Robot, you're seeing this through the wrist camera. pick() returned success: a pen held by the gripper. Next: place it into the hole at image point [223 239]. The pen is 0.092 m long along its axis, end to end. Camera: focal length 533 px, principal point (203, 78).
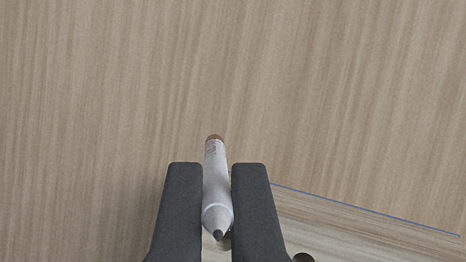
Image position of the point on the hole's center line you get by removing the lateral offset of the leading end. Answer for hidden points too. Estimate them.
(213, 259)
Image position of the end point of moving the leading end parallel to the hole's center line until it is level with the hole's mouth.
(225, 133)
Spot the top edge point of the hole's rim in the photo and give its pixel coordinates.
(223, 228)
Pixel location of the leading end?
(214, 143)
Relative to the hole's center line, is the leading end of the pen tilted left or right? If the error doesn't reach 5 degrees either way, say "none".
Left
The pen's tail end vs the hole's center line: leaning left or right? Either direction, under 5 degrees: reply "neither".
Right
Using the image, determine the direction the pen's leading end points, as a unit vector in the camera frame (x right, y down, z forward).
[0.01, -0.08, 1.00]
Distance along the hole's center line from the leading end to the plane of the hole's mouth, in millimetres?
19 mm
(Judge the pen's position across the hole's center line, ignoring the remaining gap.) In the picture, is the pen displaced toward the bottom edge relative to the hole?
No
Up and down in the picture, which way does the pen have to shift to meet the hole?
Down
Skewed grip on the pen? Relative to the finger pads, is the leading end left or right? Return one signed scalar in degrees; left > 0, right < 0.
0
